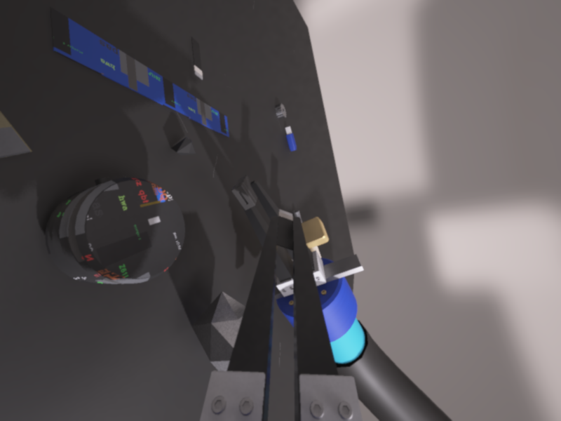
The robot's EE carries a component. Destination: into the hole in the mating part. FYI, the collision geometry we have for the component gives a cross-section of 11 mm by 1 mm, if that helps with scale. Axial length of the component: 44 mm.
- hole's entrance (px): [243, 198]
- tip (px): [285, 212]
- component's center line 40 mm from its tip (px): [285, 243]
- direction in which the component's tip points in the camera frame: [0.03, -0.47, 0.88]
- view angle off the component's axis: 28 degrees
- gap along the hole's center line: 1.4 mm
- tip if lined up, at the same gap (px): [242, 198]
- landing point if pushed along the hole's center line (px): [285, 211]

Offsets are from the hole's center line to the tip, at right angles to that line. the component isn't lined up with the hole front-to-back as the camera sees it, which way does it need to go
forward, toward the camera

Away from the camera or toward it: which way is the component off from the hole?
away

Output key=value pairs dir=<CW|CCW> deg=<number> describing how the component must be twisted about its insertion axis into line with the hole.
dir=CW deg=39

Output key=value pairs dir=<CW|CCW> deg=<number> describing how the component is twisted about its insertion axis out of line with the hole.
dir=CCW deg=39

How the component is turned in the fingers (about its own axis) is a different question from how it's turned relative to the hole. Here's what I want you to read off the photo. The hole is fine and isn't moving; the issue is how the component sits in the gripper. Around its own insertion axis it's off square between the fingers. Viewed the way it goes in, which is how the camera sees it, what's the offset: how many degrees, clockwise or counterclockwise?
22 degrees clockwise

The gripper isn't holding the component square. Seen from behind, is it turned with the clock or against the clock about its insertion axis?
It's turned with the clock.
